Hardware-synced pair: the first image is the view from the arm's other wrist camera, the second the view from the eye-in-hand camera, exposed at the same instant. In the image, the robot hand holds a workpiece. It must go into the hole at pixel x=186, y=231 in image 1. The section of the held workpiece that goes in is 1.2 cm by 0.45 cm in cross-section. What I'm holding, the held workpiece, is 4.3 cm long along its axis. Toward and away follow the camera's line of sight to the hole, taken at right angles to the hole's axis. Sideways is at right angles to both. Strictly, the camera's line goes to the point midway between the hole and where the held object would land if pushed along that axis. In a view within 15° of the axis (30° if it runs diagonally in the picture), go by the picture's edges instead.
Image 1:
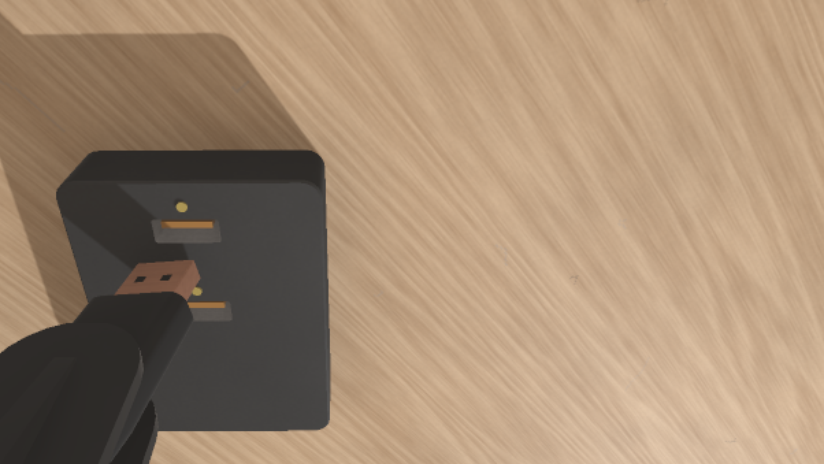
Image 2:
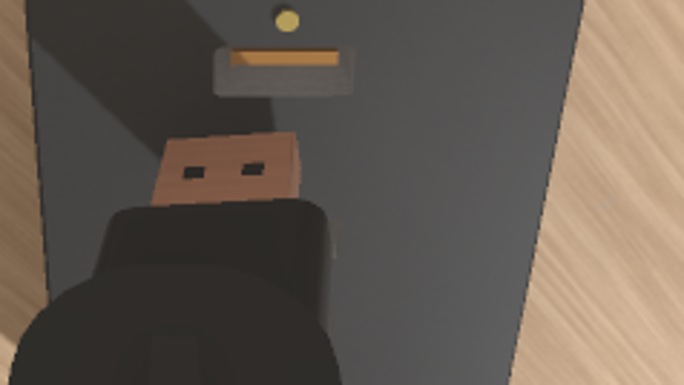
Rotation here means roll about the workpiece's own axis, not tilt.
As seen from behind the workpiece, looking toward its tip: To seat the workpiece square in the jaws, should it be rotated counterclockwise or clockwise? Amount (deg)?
10° clockwise

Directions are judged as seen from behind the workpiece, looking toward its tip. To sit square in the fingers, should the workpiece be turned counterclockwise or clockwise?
clockwise

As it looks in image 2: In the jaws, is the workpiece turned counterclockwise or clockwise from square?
counterclockwise
